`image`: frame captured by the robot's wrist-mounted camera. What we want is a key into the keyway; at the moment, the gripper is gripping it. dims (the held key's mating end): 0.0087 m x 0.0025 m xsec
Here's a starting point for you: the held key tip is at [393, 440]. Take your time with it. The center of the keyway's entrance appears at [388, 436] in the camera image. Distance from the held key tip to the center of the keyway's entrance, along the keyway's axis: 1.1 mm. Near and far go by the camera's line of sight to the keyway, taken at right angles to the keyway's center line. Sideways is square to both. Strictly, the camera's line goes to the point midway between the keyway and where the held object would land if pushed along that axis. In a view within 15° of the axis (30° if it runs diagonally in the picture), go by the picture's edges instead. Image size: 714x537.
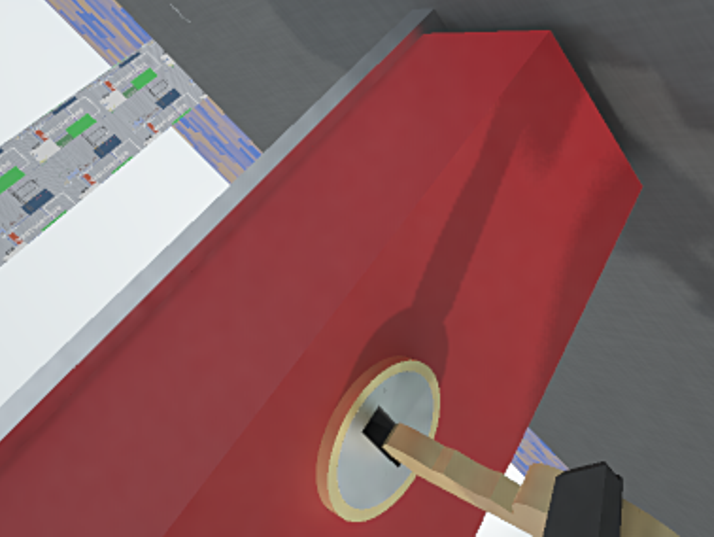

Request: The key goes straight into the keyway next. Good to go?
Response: Yes. It's lined up and straight, so guide it straight in.
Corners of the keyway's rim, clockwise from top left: [378, 405], [413, 441], [398, 468], [361, 432]
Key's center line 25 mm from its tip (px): [522, 505]
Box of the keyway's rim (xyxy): [361, 405, 413, 468]
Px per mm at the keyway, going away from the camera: 5.2
